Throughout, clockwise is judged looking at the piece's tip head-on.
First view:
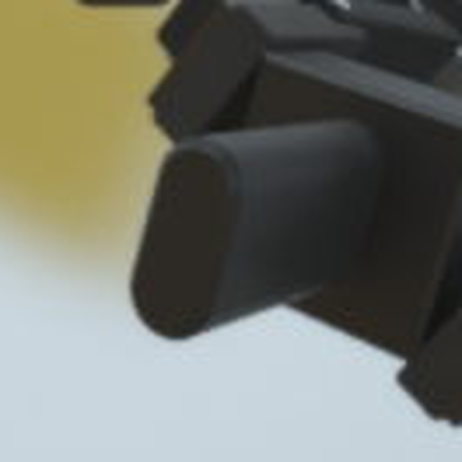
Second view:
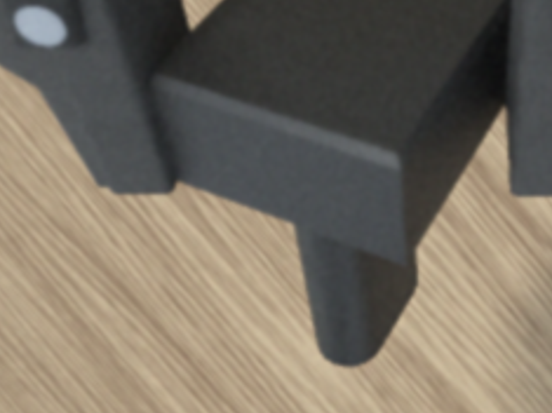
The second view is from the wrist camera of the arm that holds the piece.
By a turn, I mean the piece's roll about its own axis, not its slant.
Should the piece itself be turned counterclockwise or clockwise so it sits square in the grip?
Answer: Clockwise
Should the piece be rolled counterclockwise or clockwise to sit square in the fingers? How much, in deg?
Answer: Clockwise, 24 deg
